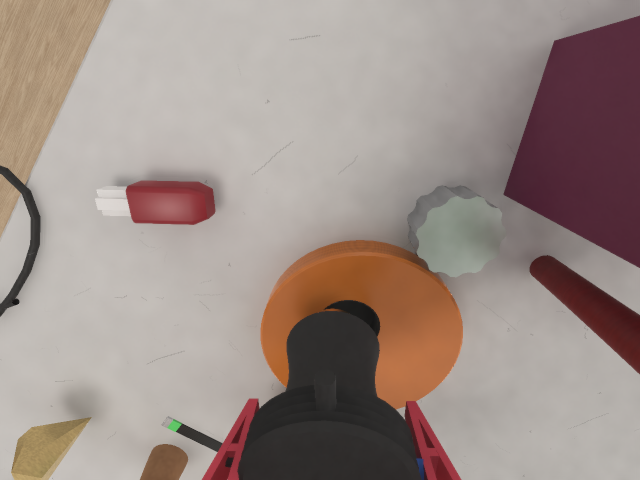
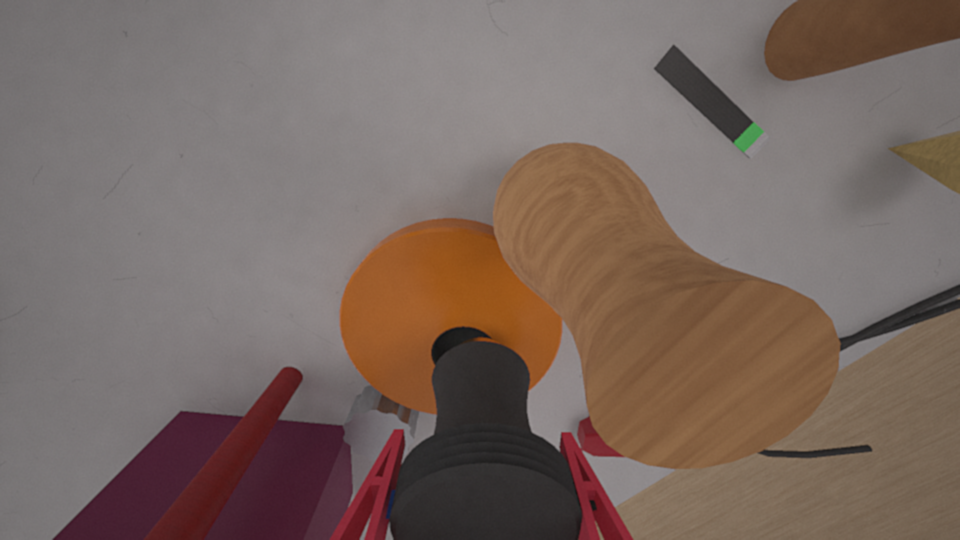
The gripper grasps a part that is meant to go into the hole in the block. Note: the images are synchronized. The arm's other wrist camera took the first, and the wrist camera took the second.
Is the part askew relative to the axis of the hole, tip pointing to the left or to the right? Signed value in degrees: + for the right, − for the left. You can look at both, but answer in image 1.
1
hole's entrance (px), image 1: (348, 326)
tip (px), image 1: (333, 332)
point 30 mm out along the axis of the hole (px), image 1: (350, 375)
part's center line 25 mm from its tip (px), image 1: (331, 373)
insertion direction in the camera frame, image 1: [0.05, -0.39, 0.92]
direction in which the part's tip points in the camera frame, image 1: [0.06, -0.38, 0.92]
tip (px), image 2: (480, 361)
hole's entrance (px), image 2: (464, 354)
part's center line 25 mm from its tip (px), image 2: (481, 406)
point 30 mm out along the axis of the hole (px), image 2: (461, 406)
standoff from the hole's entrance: 4.6 mm
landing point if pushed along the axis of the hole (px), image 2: (480, 355)
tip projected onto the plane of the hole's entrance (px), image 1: (333, 325)
